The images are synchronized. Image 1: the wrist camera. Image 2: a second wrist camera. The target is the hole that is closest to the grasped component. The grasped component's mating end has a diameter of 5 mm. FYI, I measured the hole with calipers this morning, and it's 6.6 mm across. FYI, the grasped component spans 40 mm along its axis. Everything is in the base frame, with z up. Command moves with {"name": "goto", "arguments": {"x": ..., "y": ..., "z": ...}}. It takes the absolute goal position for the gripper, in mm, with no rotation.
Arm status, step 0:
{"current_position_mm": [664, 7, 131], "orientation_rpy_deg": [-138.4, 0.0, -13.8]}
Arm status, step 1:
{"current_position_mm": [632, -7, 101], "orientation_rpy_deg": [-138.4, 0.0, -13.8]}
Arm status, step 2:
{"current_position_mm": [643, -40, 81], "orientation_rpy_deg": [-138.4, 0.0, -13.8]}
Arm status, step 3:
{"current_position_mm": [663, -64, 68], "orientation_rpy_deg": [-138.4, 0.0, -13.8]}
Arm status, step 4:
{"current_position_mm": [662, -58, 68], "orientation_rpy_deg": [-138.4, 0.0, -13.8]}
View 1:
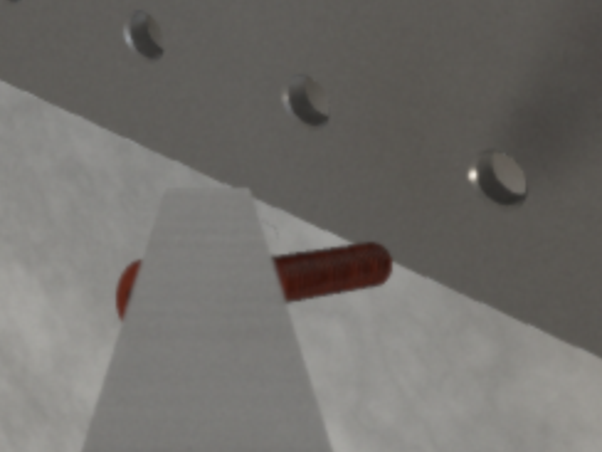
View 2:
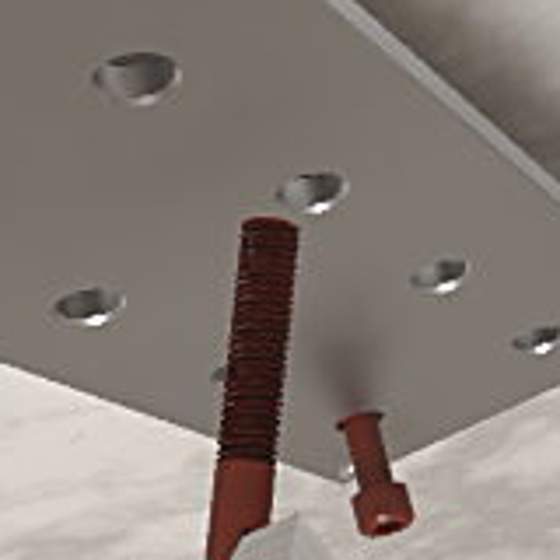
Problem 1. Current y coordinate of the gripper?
-58 mm
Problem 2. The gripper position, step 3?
[663, -64, 68]
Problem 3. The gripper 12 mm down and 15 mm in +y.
{"name": "goto", "arguments": {"x": 662, "y": -43, "z": 56}}
